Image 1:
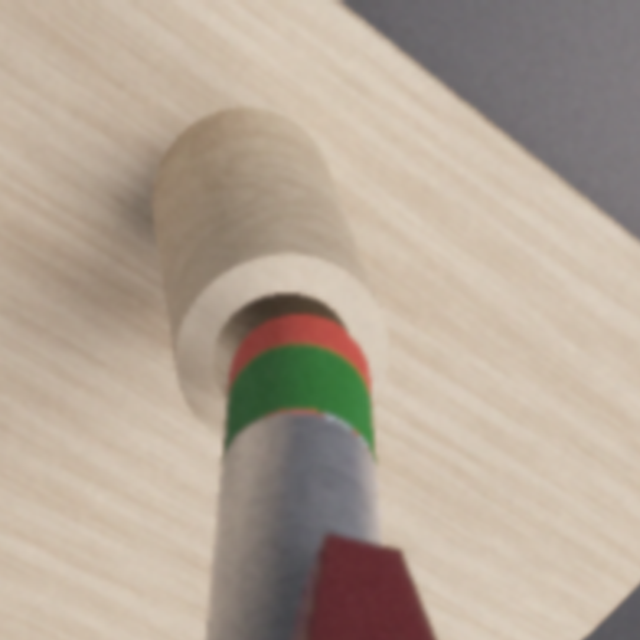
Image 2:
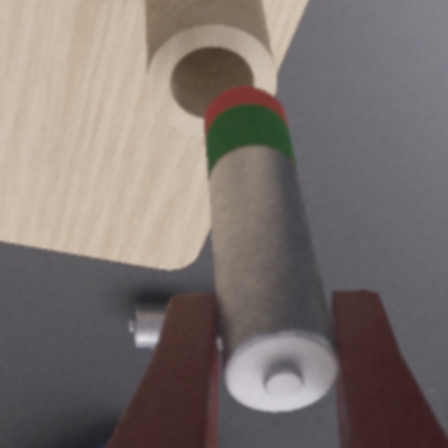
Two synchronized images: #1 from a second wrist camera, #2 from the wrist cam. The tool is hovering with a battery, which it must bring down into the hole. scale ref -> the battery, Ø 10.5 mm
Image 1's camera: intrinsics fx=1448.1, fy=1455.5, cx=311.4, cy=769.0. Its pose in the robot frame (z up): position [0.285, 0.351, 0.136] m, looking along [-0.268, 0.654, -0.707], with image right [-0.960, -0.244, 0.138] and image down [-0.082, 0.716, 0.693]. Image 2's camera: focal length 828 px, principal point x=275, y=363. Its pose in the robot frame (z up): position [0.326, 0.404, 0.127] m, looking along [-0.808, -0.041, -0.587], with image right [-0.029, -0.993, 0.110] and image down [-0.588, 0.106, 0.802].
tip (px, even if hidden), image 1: x=300, y=380
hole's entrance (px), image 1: x=282, y=359
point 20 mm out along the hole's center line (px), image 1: x=318, y=500
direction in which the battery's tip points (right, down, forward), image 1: [0.00, -0.68, 0.74]
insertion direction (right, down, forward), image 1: [-0.14, -0.69, 0.71]
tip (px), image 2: x=244, y=123
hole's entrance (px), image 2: x=212, y=84
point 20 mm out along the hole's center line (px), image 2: x=223, y=185
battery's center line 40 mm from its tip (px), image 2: x=277, y=344
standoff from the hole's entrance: 9.9 mm
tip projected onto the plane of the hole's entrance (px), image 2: x=238, y=76
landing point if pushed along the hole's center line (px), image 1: x=283, y=316
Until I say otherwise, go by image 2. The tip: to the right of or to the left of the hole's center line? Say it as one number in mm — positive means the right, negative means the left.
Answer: +3.6
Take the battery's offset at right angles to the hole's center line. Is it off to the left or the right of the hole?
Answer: right
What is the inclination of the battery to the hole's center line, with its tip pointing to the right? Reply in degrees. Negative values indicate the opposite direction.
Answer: 0
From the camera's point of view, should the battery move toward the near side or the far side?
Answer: Toward the far side.
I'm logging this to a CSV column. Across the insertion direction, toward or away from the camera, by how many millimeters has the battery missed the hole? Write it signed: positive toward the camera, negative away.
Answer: 0.7
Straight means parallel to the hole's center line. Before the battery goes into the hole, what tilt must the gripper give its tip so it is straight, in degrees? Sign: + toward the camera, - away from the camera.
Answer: +8°
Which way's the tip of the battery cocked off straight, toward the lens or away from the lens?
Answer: Away
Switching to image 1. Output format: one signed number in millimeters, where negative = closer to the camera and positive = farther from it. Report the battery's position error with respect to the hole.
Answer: -3.5
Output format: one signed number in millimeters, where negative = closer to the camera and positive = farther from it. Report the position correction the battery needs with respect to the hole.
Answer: 3.5
